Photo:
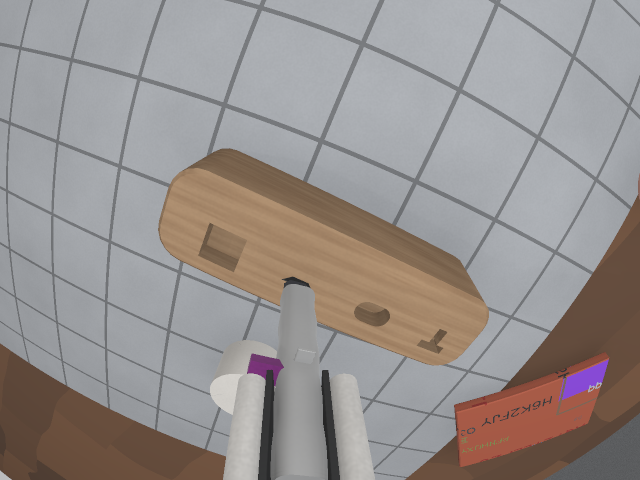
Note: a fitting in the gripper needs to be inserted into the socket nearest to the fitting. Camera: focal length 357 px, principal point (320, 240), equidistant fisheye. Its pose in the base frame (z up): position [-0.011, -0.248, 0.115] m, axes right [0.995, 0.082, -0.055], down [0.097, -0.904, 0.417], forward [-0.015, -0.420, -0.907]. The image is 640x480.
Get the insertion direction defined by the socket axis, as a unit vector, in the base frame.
[0.00, 0.00, -1.00]
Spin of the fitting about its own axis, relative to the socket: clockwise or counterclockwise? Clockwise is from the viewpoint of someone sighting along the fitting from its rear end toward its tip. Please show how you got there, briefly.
Across its tip, its midline runs from (285, 280) to (309, 286)
Matched to the socket, that would run from (285, 279) to (308, 288)
So it's rolled about 9° counterclockwise
So: counterclockwise
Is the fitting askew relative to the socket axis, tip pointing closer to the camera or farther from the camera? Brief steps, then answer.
Tip at (297, 283)
50 mm back along its center line: (298, 444)
If it were straight, that would be at (264, 445)
The difference has a component of 6.5 px closer to the camera
At about 3.17 px/mm, that's 6.5 / 3.17 = 2.1 mm
Its rear end leans asin(2.1 / 50) = 2° that way, so its tip points farther from the camera
So: farther
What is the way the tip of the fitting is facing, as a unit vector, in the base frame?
[-0.11, -0.03, -0.99]
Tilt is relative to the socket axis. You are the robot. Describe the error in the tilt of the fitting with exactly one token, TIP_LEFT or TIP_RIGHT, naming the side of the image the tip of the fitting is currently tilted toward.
TIP_LEFT
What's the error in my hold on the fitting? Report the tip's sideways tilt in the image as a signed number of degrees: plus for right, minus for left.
-6°
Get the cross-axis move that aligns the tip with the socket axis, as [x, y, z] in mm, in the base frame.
[0.1, -2.2, 0.0]
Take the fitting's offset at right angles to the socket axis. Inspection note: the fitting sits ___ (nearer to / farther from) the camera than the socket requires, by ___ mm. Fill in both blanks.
Nearer to, 2.1 mm
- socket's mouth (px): (298, 283)
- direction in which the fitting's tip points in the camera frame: [-0.05, -0.40, 0.92]
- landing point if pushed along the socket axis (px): (299, 276)
